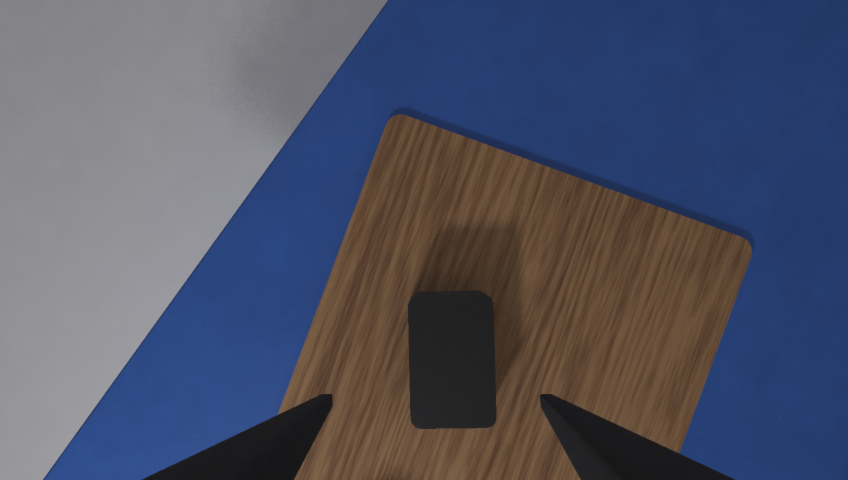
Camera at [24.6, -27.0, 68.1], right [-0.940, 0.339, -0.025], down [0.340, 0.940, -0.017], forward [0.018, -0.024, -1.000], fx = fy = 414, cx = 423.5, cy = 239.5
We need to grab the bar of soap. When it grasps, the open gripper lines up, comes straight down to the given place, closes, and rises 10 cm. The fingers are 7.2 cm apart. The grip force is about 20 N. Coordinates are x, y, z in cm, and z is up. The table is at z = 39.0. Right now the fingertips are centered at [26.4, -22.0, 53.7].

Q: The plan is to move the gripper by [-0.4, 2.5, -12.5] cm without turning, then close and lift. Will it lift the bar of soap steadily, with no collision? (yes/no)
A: yes
